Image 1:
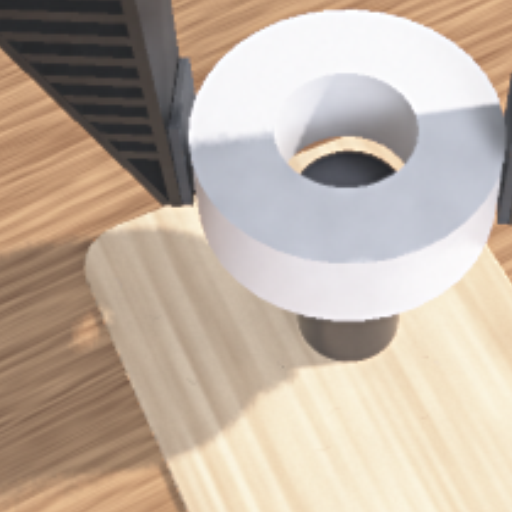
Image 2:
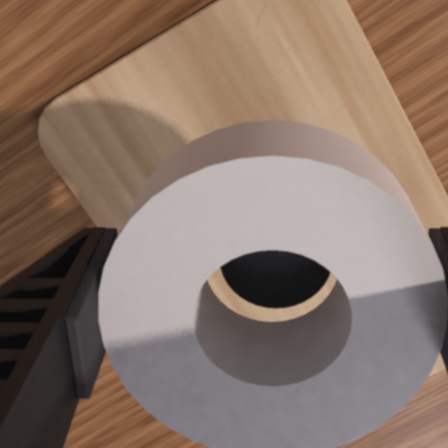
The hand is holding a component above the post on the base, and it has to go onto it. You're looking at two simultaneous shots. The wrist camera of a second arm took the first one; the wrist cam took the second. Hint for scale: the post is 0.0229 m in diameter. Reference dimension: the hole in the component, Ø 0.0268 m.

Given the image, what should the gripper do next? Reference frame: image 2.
It's lined up and straight, so guide it straight on.
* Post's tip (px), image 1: (349, 196)
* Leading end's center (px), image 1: (345, 190)
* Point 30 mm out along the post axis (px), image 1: (350, 105)
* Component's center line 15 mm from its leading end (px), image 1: (345, 146)
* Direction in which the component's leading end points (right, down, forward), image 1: [0.06, 0.59, 0.81]
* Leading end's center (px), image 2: (271, 263)
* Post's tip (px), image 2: (276, 259)
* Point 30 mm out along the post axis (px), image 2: (277, 347)
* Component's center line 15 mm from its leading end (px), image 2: (272, 303)
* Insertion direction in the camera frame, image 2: [0.02, -0.36, 0.93]
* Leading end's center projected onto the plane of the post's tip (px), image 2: (271, 258)
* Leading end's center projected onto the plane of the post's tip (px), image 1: (345, 196)

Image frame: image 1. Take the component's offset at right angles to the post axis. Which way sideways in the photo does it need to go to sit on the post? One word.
right

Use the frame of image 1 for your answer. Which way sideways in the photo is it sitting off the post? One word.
left

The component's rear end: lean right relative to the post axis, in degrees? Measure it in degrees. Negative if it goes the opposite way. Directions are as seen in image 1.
0

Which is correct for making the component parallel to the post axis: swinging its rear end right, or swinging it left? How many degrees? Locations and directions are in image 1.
0°
